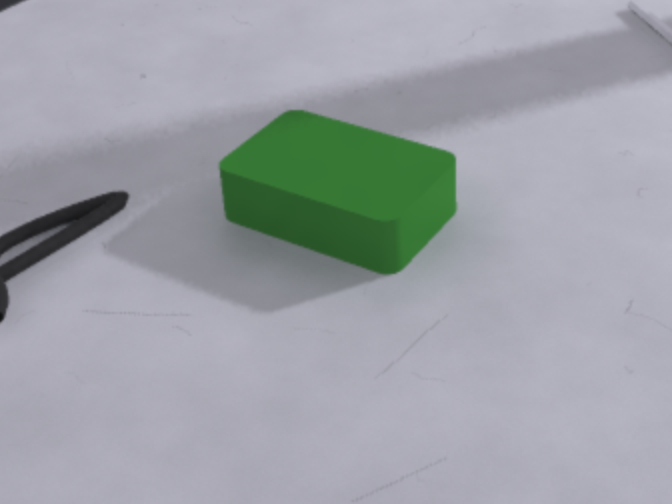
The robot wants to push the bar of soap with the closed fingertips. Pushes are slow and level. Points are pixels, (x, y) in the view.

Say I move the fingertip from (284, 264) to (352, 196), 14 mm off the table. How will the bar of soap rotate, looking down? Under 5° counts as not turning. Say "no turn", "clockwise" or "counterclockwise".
counterclockwise
